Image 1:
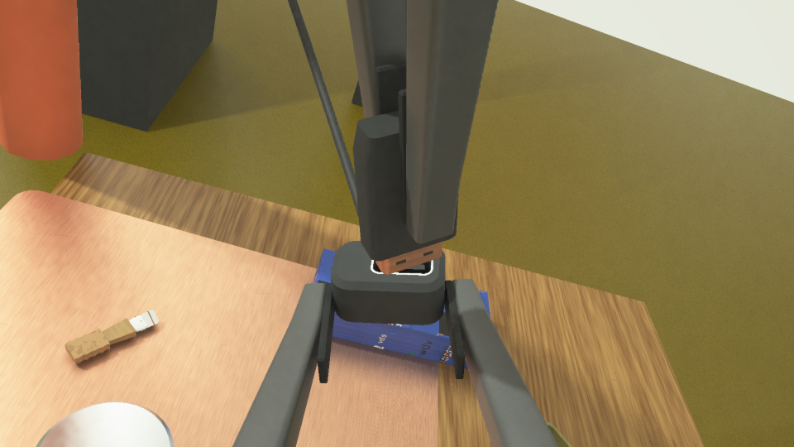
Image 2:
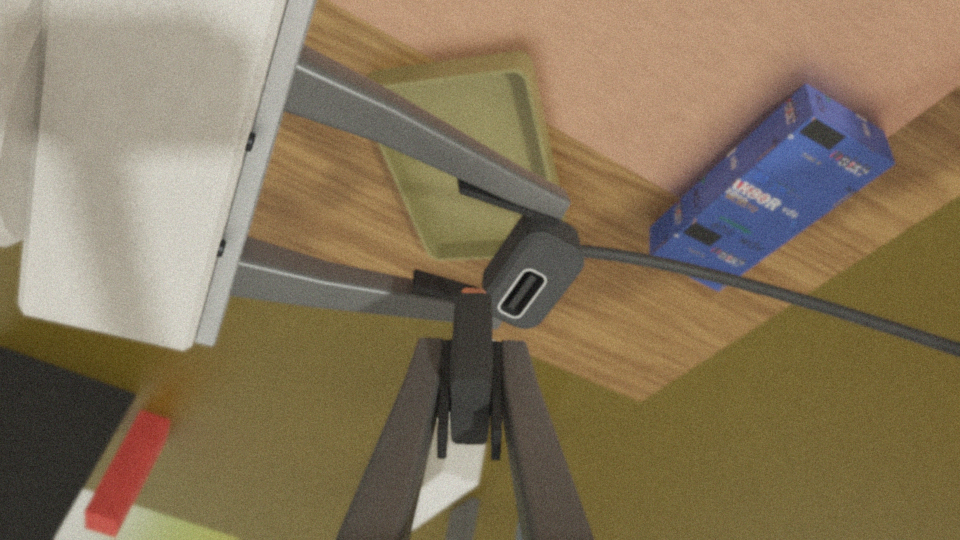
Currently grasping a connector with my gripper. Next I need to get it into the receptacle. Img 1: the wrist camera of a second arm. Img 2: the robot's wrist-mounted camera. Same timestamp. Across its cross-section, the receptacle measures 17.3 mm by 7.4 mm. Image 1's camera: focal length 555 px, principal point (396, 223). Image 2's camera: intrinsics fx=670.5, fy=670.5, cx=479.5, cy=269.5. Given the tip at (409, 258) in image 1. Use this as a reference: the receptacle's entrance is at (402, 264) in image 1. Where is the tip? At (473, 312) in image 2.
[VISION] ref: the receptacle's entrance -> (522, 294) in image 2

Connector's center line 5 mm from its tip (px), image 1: (408, 243)
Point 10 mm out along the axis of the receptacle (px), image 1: (401, 239)
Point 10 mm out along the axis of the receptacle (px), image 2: (523, 312)
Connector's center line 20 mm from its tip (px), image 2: (471, 357)
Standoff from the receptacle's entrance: 16.8 mm
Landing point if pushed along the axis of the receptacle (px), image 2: (474, 280)
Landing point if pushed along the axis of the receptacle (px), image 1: (409, 302)

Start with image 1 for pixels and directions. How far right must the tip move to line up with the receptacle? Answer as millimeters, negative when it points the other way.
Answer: -2.0

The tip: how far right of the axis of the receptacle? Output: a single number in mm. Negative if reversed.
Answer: +2.0

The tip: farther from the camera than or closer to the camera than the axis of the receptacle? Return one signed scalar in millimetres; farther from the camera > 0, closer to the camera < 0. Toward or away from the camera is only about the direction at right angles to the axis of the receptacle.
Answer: -15.3

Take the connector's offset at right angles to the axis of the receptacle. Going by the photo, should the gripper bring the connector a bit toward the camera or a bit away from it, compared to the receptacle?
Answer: A bit away from the camera, 15.3 mm.

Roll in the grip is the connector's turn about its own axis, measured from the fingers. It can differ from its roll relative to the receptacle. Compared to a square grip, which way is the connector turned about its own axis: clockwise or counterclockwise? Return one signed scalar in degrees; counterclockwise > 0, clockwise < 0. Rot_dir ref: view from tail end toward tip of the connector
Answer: 0

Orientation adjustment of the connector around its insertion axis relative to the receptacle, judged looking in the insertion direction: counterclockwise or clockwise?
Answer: clockwise
